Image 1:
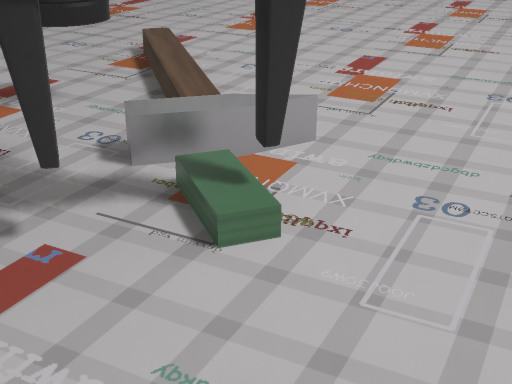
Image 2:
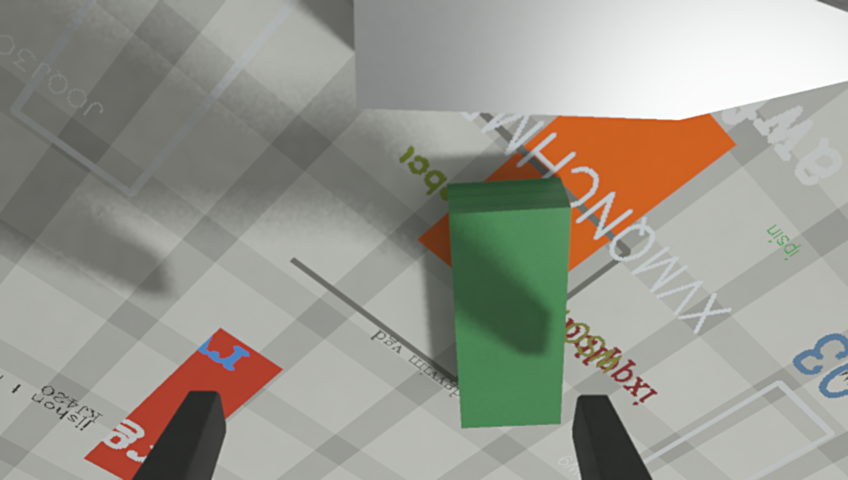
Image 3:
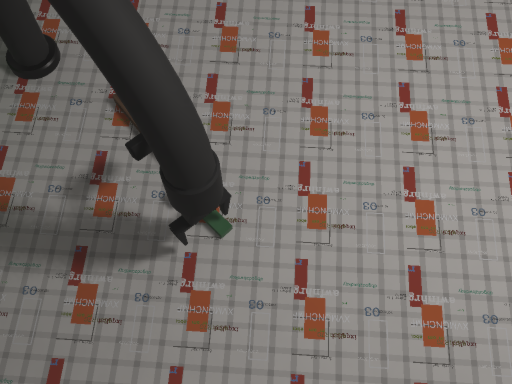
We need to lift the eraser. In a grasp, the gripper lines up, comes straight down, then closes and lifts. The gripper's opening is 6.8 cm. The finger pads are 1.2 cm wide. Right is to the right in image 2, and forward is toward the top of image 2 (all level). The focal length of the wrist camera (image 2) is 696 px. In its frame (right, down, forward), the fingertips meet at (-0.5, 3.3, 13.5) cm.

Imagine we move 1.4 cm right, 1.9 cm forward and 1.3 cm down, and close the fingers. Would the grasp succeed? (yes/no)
no

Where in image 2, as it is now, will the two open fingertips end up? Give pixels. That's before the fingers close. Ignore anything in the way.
(294, 290) and (643, 294)

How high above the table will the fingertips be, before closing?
1.5 cm

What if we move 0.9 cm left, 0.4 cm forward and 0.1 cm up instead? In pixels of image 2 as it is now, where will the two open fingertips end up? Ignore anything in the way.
(169, 398) and (529, 402)

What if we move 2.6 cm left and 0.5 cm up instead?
(77, 430) and (440, 434)
